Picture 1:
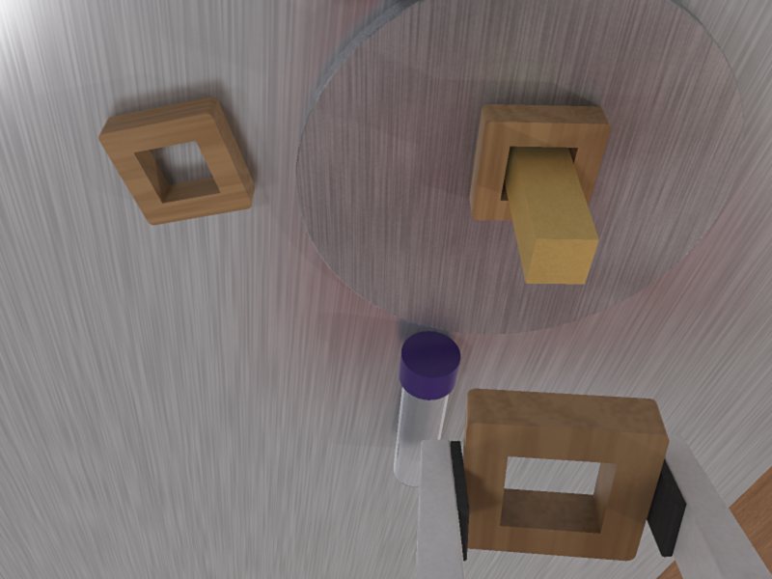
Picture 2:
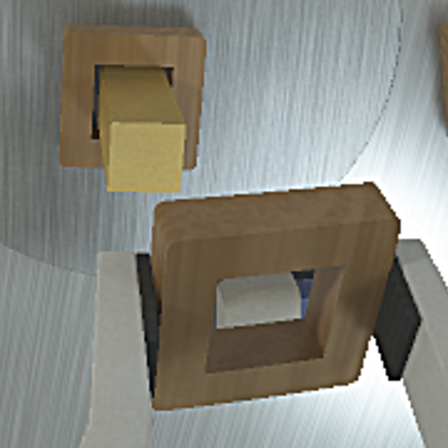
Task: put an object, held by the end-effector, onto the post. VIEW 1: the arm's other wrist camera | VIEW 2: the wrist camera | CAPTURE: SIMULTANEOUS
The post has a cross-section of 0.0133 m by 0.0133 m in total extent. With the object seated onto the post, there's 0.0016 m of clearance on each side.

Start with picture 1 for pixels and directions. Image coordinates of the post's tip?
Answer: [561, 262]
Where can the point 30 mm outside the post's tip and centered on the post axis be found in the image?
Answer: [590, 372]
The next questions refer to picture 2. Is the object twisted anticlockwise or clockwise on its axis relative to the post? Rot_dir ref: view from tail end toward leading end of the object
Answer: Anticlockwise
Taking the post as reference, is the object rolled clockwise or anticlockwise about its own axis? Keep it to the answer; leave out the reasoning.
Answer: Anticlockwise
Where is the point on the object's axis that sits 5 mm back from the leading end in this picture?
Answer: [267, 305]
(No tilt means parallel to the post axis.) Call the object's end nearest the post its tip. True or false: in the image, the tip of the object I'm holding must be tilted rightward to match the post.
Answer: True
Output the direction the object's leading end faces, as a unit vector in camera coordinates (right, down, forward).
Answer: [-0.11, -0.45, 0.88]
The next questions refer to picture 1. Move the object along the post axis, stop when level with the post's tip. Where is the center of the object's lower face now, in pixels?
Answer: [513, 266]
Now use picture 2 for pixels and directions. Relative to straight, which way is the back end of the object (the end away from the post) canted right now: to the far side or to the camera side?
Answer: Far side
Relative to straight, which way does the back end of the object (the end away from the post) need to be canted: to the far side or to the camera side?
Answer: Camera side
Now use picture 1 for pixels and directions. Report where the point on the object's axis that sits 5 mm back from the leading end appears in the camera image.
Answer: [553, 481]
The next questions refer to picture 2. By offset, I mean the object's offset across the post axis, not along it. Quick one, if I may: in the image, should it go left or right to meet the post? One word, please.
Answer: left
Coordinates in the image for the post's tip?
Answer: [146, 158]
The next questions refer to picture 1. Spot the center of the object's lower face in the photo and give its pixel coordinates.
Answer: [550, 458]
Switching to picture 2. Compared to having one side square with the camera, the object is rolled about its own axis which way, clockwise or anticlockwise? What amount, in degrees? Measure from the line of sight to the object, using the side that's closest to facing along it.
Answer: Clockwise, 24°
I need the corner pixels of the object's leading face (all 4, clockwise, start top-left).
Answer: [153, 199], [379, 179], [339, 344], [140, 369]
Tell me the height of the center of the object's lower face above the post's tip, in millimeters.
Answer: 47.5 mm
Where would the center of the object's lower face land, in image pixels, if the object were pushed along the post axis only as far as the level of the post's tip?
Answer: [203, 152]
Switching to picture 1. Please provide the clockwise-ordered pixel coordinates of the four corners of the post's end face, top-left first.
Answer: [536, 238], [599, 239], [584, 284], [525, 283]
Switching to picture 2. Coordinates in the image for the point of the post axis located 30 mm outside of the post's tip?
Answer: [164, 231]
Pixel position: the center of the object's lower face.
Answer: [256, 280]
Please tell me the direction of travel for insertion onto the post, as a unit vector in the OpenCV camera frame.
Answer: [-0.01, -0.26, 0.97]
